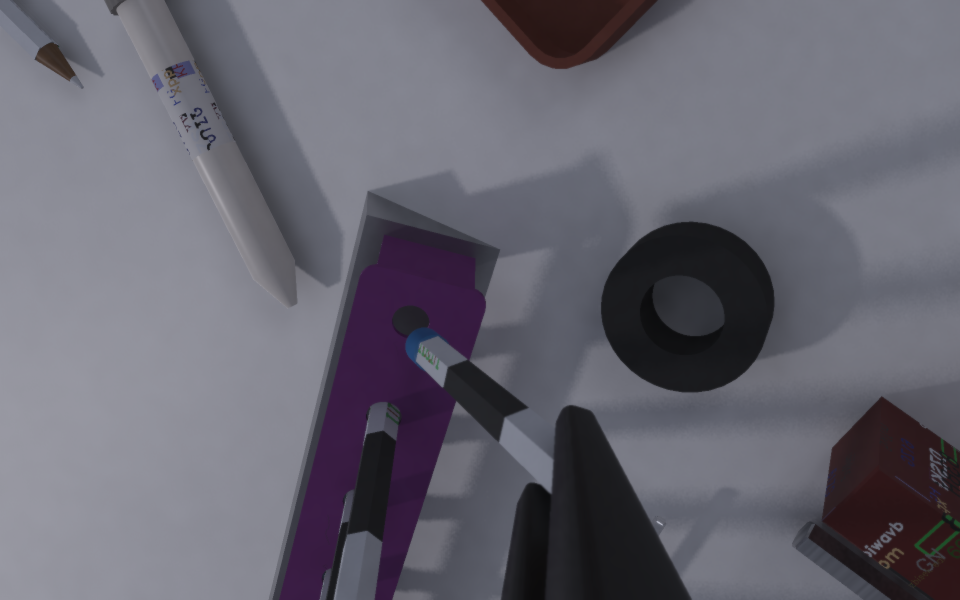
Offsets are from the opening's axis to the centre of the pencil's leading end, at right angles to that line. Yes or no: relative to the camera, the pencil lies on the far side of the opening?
Yes
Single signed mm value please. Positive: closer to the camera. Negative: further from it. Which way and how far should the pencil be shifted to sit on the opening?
1
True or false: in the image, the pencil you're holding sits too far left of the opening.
False
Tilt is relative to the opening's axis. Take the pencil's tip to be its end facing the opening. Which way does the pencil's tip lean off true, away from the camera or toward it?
Away
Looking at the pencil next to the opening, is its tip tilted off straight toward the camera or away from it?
Its tip is tilted off away from the camera.
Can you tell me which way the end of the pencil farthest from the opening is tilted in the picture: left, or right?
Right
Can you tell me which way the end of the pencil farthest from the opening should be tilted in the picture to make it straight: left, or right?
Left
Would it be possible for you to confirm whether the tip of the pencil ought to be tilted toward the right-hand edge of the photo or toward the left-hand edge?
It ought to be tilted toward the right-hand edge.
